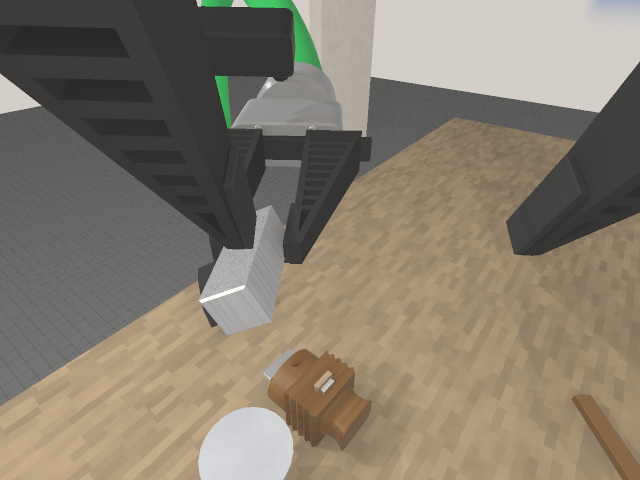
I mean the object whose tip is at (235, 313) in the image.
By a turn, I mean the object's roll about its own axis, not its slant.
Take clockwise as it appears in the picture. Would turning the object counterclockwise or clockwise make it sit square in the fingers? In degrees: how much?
clockwise, 24°
